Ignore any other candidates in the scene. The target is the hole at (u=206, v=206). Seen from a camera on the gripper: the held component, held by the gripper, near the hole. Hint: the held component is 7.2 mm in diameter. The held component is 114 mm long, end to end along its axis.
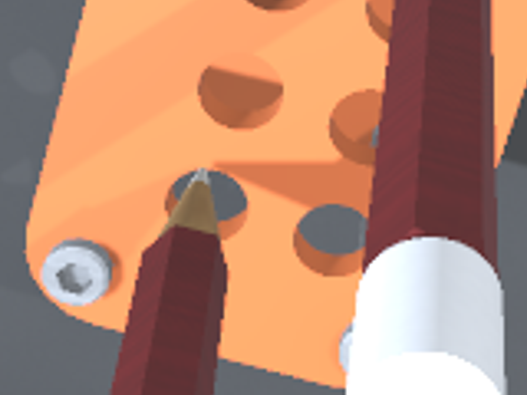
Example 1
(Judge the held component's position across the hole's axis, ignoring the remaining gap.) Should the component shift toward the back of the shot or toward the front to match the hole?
Toward the back

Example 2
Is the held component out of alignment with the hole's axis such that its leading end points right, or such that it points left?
left

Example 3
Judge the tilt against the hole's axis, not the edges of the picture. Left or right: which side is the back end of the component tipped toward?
Right

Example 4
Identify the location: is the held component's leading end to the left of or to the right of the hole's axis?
left

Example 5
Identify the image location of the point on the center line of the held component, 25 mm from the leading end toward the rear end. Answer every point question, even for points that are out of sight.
(173, 333)

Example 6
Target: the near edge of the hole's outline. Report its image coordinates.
(217, 171)

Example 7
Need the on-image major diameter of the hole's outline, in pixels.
84 px

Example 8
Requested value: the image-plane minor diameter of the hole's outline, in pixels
73 px

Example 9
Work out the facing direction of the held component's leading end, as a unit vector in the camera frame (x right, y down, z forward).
[-0.07, -0.30, 0.95]

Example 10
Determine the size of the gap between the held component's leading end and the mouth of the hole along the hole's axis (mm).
1 mm
